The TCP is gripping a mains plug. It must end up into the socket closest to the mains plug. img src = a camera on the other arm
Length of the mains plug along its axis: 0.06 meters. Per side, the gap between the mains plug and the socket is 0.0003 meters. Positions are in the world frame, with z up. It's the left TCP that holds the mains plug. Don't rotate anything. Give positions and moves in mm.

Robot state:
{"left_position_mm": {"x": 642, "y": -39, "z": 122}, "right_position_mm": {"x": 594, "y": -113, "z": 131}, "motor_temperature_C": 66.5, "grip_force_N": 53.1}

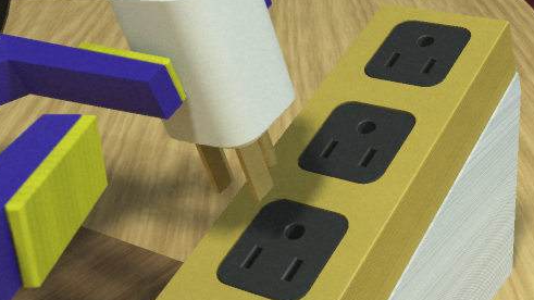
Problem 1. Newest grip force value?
53.1 N
